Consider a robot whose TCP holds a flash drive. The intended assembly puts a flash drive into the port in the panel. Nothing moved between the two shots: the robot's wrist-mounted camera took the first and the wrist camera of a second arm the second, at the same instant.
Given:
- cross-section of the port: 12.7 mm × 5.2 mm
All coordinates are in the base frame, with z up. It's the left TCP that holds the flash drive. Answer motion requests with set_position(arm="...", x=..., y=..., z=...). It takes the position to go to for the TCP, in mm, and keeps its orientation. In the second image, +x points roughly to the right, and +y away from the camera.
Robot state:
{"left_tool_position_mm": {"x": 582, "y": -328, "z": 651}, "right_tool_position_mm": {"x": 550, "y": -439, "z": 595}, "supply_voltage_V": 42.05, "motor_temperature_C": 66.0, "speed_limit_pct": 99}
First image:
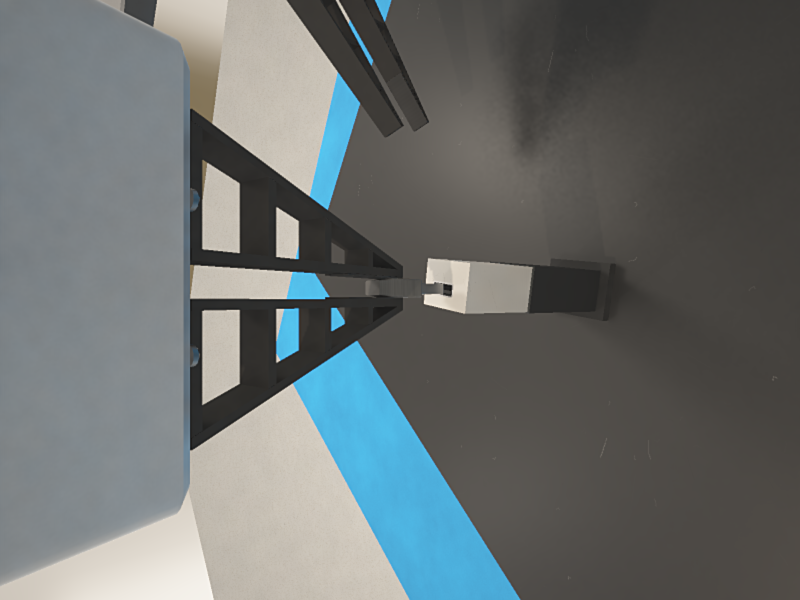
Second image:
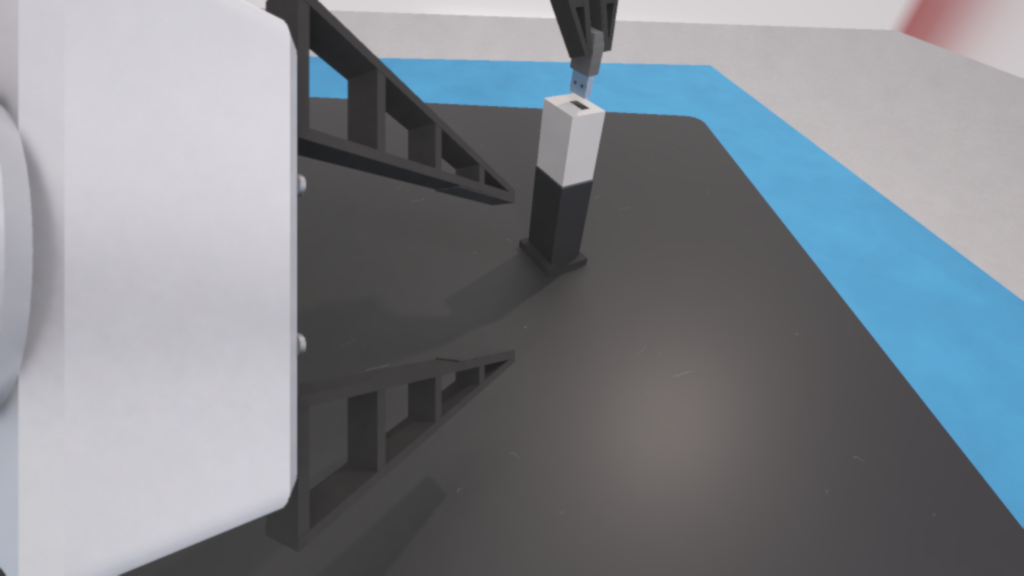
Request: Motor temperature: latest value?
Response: 66.0 C
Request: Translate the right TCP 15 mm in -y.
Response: set_position(arm="right", x=550, y=-454, z=595)
